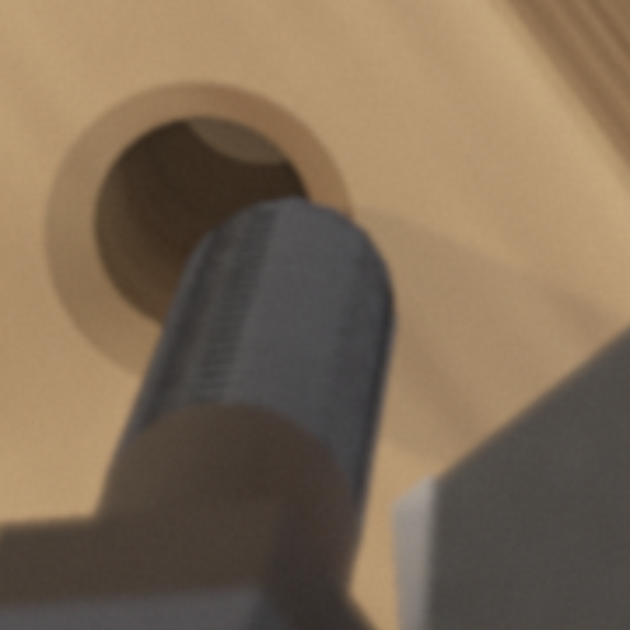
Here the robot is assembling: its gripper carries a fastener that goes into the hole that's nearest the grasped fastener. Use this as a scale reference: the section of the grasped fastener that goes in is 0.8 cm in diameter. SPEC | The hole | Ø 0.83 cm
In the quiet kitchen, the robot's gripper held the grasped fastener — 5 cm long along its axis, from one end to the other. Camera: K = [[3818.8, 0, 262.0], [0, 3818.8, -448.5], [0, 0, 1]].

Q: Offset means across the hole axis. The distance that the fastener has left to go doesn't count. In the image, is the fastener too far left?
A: No

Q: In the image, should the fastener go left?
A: Yes
